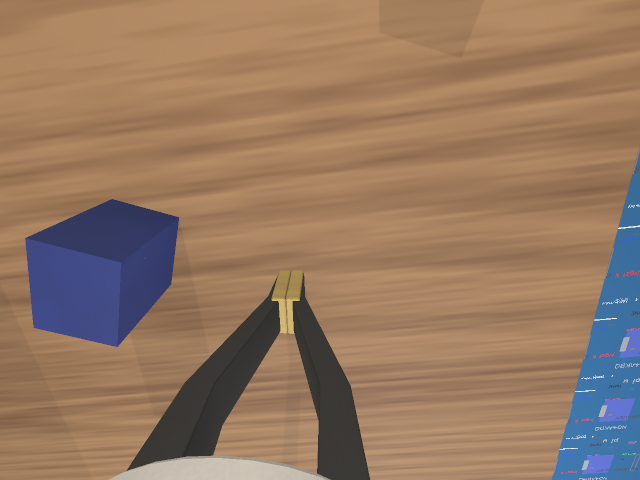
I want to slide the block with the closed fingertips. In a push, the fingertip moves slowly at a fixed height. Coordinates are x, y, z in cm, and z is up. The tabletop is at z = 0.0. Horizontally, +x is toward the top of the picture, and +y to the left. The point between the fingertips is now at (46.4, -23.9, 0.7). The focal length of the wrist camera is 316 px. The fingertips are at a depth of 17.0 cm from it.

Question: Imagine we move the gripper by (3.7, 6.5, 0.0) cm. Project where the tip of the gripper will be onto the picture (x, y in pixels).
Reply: (158, 221)

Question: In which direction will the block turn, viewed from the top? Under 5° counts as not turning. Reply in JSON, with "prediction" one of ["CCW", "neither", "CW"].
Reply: {"prediction": "CCW"}

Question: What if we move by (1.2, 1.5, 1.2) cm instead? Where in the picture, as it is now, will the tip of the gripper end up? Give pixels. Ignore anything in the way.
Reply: (258, 279)

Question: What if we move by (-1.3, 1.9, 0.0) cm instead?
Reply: (259, 305)

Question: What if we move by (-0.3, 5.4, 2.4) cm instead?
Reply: (174, 317)
